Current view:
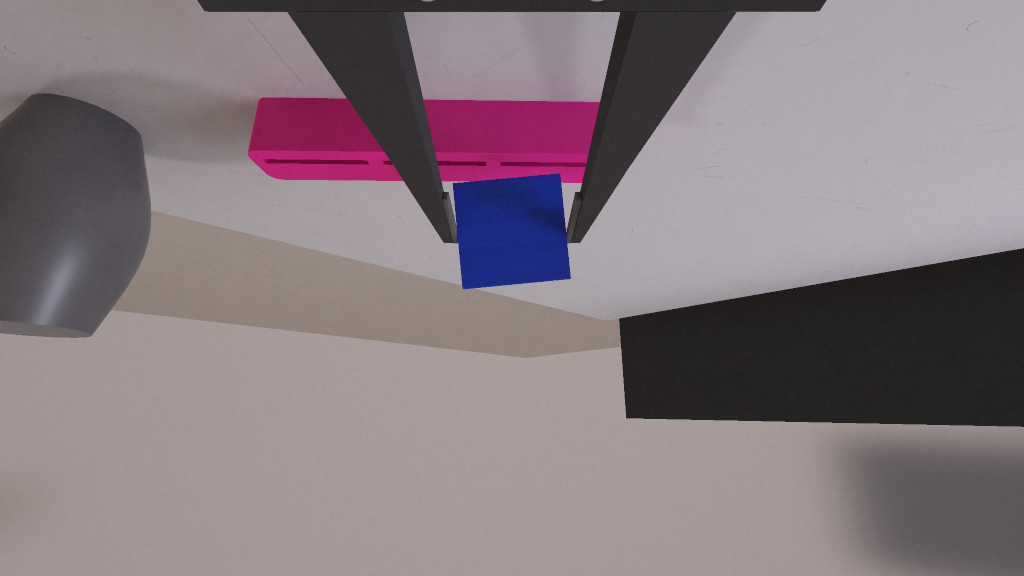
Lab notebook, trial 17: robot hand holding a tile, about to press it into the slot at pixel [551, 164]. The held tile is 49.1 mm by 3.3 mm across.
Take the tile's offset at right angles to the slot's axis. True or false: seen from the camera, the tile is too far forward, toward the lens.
True

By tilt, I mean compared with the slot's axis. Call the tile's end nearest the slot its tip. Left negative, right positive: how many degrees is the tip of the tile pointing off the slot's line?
-5°

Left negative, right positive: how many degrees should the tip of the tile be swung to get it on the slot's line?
5°

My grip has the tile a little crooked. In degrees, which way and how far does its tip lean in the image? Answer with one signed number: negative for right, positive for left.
5°

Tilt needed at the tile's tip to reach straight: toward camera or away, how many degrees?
Away, 15°

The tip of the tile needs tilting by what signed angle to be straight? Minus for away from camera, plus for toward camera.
-15°

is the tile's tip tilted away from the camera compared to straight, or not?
no

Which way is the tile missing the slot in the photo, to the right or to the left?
It's missing it to the left.

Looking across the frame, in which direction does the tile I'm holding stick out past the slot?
To the left.
